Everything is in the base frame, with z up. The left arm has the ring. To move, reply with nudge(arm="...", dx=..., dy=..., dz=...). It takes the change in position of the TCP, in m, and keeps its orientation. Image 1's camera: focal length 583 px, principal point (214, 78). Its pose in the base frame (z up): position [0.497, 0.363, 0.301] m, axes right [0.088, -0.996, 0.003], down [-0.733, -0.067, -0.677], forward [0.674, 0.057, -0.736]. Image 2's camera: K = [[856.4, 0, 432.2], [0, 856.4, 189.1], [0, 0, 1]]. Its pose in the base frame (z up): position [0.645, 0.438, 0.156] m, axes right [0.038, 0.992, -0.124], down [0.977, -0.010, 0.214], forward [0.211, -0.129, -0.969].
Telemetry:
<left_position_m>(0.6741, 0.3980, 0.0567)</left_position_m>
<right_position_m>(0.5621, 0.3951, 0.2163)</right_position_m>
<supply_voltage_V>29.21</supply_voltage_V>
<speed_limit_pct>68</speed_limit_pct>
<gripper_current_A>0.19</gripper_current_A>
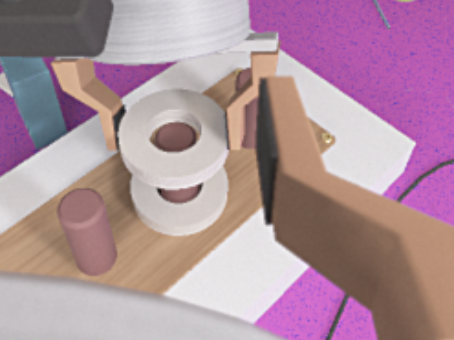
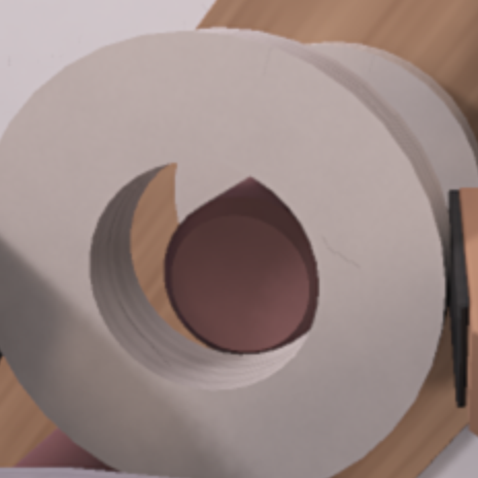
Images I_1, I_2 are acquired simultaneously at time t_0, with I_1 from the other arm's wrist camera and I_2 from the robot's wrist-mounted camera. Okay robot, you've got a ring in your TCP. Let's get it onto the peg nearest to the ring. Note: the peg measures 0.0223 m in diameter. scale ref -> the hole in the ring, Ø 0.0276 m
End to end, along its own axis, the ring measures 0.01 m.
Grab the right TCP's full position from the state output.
(0.5621, 0.3951, 0.2163)
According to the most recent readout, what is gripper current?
0.19 A
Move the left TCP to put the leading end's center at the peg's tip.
nudge(arm="left", dx=0.0042, dy=0.0003, dz=-0.0002)
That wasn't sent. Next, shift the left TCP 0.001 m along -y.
nudge(arm="left", dx=0.0000, dy=-0.0010, dz=0.0000)
